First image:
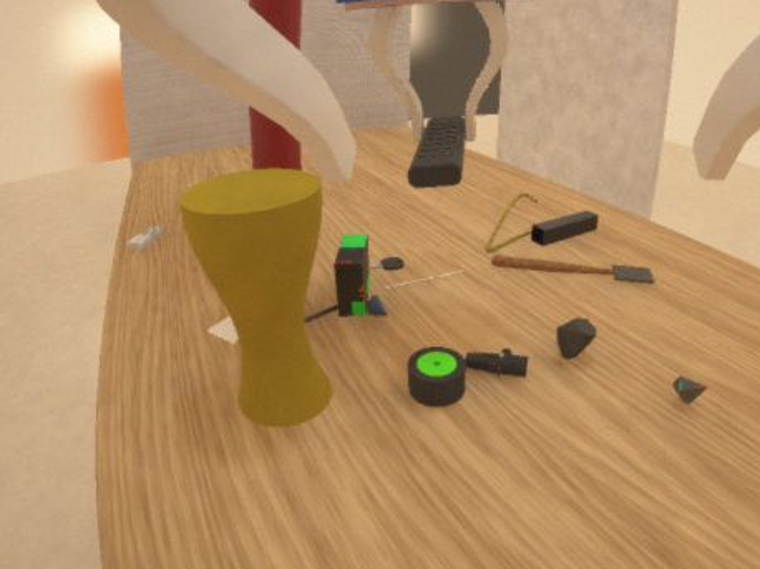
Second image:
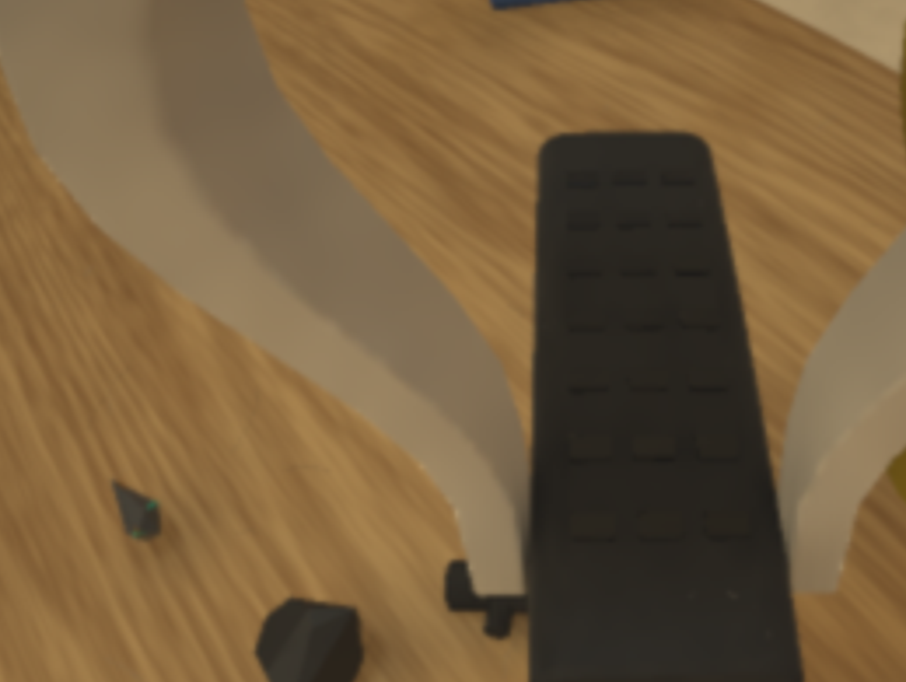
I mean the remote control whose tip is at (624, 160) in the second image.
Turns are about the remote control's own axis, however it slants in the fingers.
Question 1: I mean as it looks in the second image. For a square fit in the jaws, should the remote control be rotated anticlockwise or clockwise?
Anticlockwise
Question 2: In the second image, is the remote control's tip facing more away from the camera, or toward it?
Away
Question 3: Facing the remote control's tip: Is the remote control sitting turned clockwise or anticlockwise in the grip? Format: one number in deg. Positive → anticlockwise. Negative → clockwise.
2.2
